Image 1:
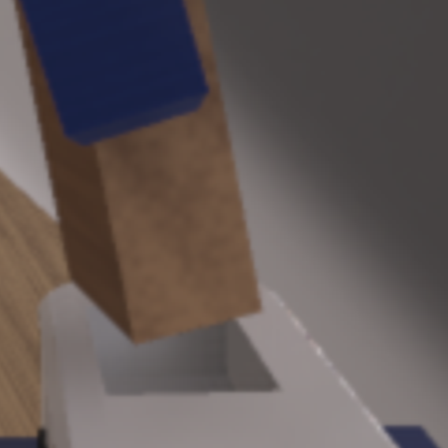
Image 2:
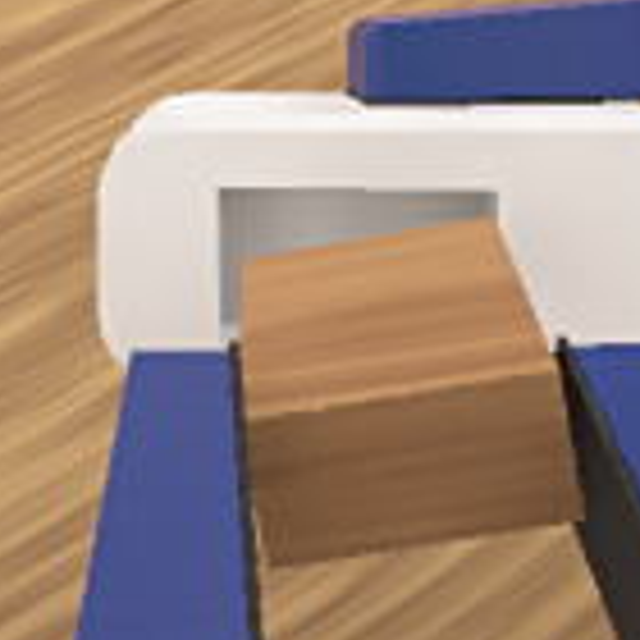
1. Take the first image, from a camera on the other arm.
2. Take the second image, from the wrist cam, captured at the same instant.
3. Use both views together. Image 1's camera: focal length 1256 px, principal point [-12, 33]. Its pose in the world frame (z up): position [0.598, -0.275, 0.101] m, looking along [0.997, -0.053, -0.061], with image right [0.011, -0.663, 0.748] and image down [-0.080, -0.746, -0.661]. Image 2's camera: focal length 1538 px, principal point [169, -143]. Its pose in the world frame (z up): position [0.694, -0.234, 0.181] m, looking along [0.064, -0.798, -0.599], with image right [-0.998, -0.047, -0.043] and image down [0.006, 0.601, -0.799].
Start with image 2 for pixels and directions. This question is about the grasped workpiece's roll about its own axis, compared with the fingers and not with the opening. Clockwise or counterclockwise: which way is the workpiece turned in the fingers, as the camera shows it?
counterclockwise

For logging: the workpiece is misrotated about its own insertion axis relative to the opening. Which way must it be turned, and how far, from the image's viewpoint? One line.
clockwise 10.5 degrees

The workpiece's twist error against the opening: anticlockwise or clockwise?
The twist error is anticlockwise.

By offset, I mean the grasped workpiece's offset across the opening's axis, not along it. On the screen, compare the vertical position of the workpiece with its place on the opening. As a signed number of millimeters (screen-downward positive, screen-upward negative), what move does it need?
-1.1 mm

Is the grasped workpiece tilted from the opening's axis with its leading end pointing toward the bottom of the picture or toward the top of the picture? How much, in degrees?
9.6° up

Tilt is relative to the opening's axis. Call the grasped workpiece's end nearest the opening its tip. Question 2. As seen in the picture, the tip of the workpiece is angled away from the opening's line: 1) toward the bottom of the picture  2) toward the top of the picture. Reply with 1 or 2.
2

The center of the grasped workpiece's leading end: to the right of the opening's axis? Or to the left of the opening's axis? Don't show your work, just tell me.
Right

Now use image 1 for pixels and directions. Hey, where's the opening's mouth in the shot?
[172, 343]

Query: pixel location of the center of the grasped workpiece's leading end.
[158, 295]

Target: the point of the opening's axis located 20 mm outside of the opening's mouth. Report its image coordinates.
[166, 68]

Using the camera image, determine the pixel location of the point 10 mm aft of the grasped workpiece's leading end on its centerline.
[131, 158]

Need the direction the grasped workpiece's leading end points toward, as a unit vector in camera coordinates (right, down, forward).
[0.20, 0.98, 0.08]

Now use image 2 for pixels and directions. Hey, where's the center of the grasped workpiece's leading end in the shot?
[379, 297]

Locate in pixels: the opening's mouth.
[357, 268]

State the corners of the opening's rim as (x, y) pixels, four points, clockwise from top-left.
[217, 188], [497, 189], [499, 349], [218, 346]

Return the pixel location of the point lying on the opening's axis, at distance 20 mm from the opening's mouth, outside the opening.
[375, 342]

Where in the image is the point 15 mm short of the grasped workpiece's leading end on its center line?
[398, 398]

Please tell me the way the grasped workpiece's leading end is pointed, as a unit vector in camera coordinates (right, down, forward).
[0.06, -0.12, 0.99]

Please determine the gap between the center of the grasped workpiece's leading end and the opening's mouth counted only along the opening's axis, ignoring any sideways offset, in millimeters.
4.0

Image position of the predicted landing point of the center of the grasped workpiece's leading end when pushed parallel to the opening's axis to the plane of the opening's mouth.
[375, 284]

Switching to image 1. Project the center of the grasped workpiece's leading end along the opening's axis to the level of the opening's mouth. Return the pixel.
[159, 349]

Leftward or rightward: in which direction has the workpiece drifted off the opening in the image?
Leftward

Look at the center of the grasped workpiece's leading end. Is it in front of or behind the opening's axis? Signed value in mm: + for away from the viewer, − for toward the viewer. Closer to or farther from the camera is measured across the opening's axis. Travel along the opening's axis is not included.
-1.4

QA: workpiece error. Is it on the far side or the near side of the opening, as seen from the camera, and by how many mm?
Near side, 1.4 mm
